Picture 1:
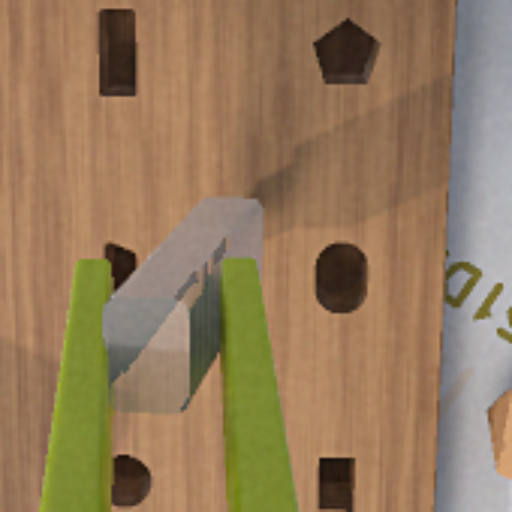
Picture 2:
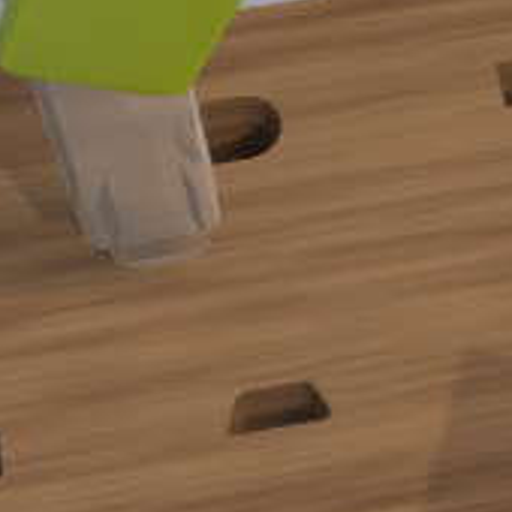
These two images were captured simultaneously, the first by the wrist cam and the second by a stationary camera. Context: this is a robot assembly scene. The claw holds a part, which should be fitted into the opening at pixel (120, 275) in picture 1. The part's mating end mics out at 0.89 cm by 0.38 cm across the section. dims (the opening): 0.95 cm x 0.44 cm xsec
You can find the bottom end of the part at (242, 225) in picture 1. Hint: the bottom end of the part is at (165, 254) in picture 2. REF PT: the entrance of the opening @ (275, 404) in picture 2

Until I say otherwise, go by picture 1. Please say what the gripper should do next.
Tilt the part's back end 7 degrees right, pivoting on its tip. Move the part 17.4 mm left and 7.8 mm down in the image. Then push it straight in.
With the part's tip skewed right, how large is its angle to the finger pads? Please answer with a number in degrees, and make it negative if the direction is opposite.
11
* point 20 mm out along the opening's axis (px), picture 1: (105, 312)
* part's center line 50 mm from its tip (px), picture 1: (177, 313)
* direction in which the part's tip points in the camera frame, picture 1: [0.16, -0.25, 0.95]
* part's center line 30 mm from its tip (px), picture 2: (119, 100)
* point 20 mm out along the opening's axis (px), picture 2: (254, 291)
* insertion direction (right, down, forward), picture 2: [-0.01, 0.47, 0.89]
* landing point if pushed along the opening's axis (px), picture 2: (167, 262)
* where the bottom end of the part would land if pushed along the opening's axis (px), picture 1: (242, 223)
